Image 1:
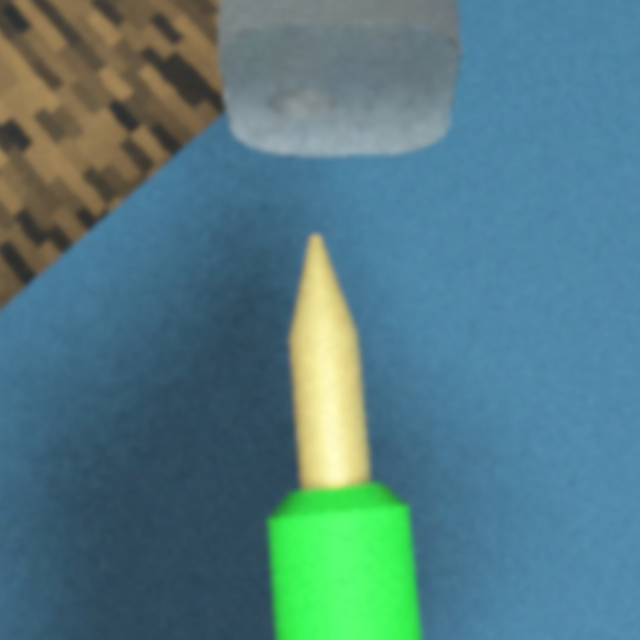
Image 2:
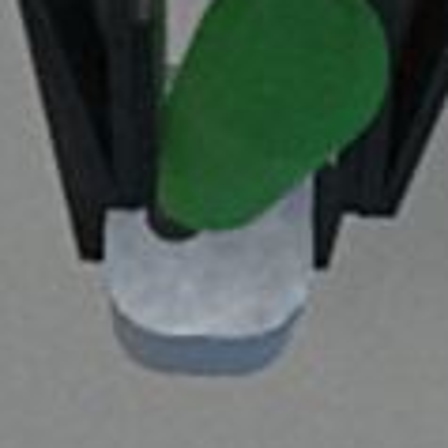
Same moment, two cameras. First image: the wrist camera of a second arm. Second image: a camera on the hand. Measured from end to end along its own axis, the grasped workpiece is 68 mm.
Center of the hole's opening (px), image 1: (301, 104)
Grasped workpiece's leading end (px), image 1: (315, 235)
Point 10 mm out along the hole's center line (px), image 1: (301, 207)
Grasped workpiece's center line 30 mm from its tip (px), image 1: (345, 595)
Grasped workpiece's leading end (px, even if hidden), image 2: (188, 196)
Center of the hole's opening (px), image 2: (175, 212)
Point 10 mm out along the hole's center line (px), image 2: (176, 186)
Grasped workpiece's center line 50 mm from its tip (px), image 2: (256, 106)
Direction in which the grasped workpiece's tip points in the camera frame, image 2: [-0.17, 0.04, 0.99]
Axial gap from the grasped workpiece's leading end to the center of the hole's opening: 12.1 mm
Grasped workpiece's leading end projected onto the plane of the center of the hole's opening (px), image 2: (187, 227)
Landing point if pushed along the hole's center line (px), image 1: (315, 110)

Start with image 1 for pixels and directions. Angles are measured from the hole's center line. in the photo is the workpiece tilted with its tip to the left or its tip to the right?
left

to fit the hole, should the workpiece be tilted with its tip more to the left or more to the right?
right

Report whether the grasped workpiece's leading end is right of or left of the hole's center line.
Right

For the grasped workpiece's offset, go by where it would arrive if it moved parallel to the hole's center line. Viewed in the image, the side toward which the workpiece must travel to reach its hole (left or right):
Left

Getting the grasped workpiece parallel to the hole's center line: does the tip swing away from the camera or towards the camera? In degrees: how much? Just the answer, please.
Away, 7.8°

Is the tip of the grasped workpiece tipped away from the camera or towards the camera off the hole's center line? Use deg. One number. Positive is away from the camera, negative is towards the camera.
-7.8

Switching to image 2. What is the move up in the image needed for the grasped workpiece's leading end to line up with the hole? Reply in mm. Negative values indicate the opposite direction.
1.5

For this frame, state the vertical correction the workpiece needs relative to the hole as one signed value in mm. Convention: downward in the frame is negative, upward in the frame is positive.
+1.5 mm
